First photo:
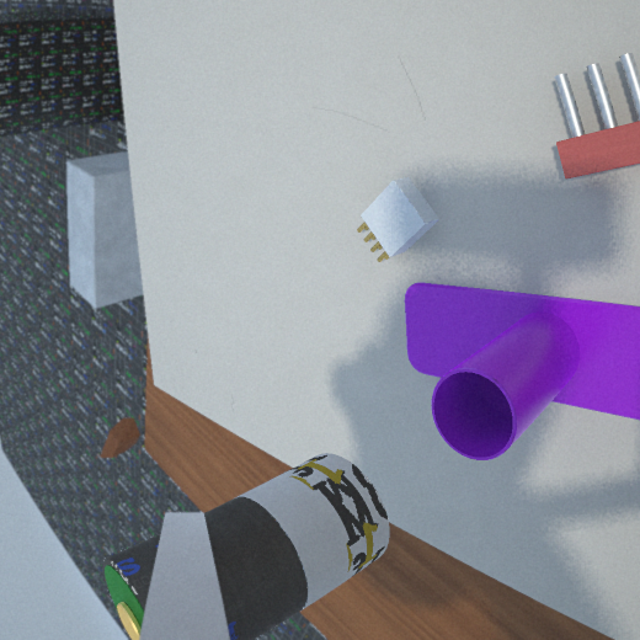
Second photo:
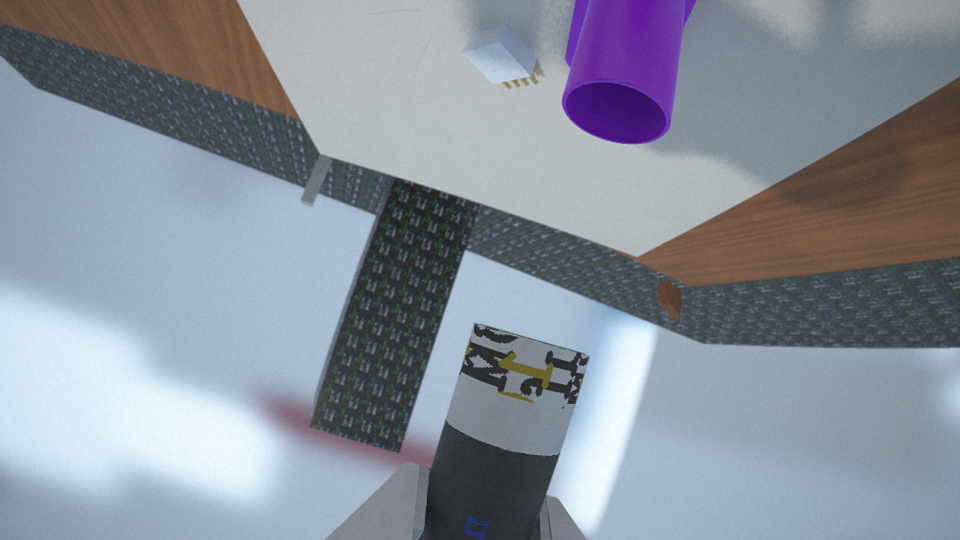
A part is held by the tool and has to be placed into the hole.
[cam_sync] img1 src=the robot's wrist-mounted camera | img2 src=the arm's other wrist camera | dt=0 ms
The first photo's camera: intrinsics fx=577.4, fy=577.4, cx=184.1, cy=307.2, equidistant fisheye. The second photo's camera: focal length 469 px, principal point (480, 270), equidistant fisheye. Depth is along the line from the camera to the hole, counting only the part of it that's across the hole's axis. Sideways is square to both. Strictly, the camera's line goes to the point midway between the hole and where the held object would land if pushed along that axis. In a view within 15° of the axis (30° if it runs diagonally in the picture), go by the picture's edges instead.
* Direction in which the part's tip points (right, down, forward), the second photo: [0.28, -0.95, 0.11]
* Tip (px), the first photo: (345, 507)
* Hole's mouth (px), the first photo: (472, 415)
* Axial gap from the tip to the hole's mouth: 61.5 mm
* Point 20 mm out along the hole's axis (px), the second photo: (600, 181)
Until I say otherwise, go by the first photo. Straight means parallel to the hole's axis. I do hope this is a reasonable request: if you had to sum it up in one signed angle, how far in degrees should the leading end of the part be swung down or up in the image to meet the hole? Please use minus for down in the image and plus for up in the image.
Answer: +3°
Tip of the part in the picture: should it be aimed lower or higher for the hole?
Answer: higher
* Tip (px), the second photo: (532, 338)
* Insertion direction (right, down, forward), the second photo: [0.30, -0.93, 0.19]
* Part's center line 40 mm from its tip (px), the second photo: (479, 507)
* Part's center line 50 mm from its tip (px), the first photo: (134, 623)
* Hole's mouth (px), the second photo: (615, 114)
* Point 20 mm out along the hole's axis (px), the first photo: (436, 445)
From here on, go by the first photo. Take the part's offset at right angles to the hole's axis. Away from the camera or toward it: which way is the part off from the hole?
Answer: toward
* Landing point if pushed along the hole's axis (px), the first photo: (483, 400)
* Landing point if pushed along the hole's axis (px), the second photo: (596, 101)
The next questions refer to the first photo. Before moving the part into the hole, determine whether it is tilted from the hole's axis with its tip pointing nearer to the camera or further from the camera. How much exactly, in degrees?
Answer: Nearer, 4 degrees
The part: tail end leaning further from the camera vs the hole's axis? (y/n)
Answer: Yes
